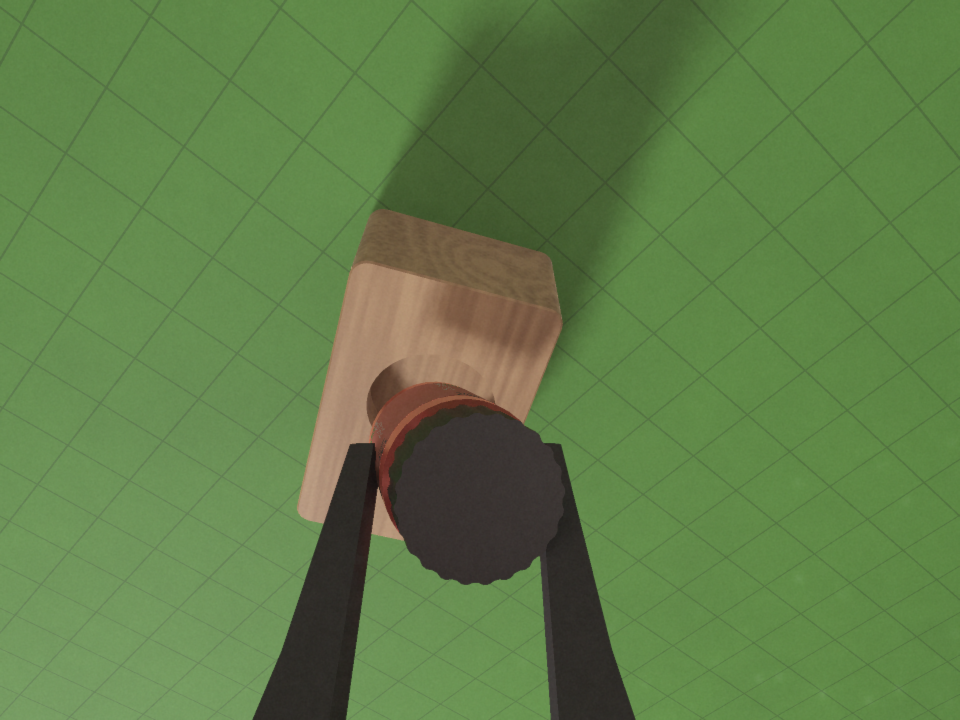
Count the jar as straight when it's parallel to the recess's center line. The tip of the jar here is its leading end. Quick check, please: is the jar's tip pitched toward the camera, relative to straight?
No
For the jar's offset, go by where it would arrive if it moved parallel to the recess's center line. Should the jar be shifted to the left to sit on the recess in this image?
Yes
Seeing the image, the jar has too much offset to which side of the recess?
The right
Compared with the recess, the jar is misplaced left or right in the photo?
Right
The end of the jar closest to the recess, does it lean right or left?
It leans left.
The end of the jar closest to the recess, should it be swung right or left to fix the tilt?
It should be swung right.
